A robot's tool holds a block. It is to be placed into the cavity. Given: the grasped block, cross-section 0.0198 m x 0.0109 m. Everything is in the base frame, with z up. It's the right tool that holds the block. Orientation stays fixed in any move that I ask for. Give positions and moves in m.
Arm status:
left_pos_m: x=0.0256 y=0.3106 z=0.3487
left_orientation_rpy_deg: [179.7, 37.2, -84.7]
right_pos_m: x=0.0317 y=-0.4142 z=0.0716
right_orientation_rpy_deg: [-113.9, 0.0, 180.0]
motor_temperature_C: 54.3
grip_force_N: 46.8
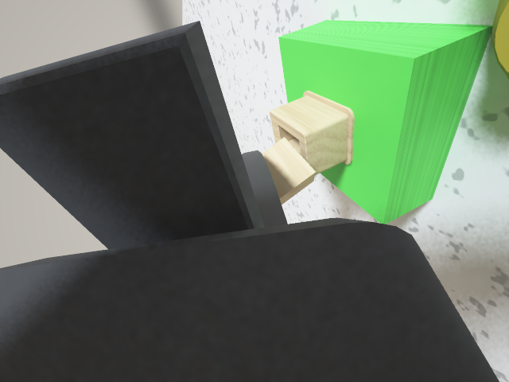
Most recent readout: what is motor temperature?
54.3 C
